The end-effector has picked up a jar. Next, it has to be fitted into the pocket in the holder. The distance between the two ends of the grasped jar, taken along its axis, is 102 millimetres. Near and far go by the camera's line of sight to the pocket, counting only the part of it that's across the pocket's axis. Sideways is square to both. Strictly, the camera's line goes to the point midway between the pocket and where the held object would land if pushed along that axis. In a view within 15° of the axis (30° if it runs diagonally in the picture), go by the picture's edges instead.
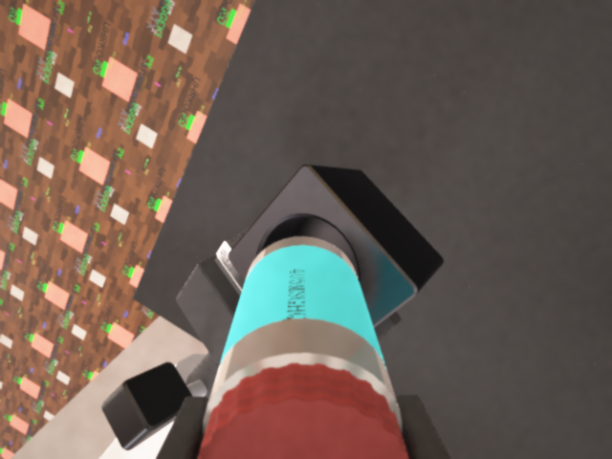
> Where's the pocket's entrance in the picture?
(303, 273)
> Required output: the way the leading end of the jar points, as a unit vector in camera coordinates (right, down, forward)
[0.00, -0.32, 0.95]
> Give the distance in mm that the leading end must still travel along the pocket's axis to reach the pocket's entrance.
14.8 mm
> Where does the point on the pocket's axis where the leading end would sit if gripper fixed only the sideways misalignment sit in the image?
(289, 279)
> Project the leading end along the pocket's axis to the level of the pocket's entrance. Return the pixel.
(315, 280)
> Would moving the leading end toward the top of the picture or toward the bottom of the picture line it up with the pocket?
up
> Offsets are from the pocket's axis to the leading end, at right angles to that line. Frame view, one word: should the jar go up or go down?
up
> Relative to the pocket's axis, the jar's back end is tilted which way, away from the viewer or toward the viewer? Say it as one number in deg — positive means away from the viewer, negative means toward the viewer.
-21
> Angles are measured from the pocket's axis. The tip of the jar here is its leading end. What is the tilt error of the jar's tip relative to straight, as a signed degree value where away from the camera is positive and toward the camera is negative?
+21°
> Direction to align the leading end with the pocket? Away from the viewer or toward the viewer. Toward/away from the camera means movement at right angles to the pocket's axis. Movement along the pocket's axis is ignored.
away
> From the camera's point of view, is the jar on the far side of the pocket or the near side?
The near side
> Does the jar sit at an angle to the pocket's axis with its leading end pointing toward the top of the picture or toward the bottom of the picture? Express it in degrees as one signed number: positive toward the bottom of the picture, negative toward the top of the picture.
-25
